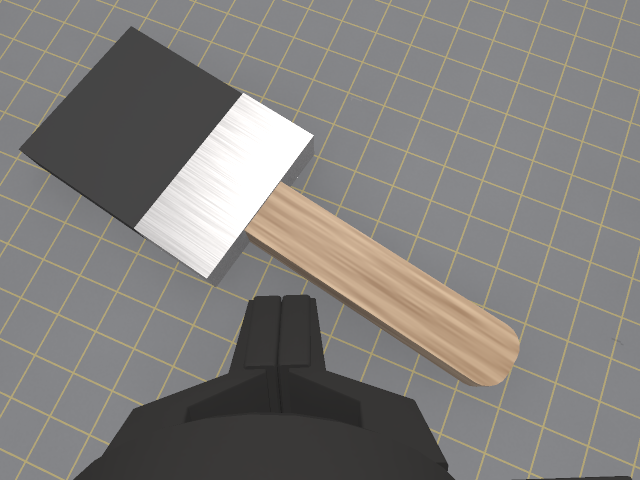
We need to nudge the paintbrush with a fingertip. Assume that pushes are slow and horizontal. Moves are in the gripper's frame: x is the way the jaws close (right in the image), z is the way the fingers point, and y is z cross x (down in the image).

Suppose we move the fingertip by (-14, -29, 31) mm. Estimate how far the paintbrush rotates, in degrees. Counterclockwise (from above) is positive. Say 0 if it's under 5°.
0
